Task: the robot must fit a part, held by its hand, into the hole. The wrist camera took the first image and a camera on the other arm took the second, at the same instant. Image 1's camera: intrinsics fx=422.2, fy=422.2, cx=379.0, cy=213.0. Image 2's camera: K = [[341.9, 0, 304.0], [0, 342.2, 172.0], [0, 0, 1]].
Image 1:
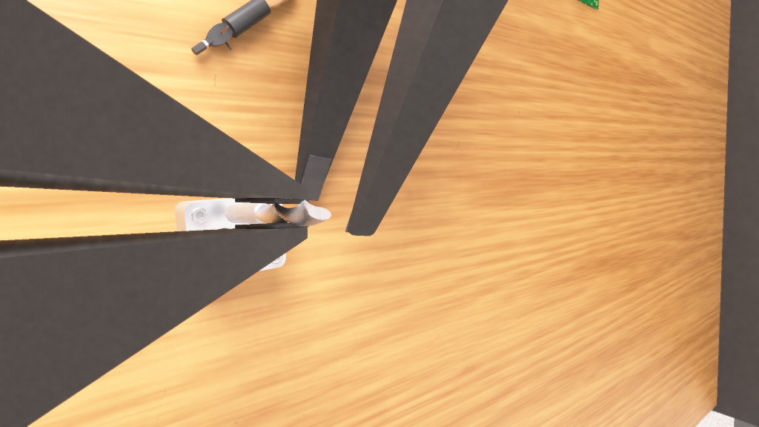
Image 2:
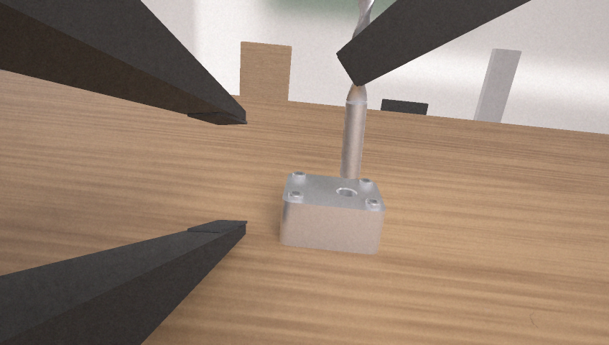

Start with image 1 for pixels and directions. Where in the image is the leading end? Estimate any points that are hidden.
x=234, y=213
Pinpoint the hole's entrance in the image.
x=224, y=237
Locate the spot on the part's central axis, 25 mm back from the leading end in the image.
x=258, y=213
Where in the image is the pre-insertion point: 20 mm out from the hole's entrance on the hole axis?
x=239, y=242
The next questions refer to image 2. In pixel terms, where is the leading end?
x=349, y=176
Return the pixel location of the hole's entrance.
x=346, y=192
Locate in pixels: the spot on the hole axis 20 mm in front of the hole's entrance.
x=353, y=150
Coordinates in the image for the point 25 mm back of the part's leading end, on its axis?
x=355, y=117
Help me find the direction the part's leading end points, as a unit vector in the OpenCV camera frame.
[-0.04, 0.92, 0.39]
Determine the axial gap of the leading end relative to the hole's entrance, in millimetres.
11.9
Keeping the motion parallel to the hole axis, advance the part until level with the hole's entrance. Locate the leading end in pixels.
x=345, y=202
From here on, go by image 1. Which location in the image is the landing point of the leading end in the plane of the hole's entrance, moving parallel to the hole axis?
x=225, y=212
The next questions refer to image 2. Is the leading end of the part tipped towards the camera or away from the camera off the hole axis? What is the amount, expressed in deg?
3° away
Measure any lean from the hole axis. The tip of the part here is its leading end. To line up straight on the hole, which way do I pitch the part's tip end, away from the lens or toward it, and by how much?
Toward the lens, 3°
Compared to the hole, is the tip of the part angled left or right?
Right.
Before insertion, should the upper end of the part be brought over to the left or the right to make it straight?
right
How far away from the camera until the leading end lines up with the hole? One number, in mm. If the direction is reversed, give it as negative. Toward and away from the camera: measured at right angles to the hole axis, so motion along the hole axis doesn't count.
11.5
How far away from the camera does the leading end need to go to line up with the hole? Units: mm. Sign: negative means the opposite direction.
11.5
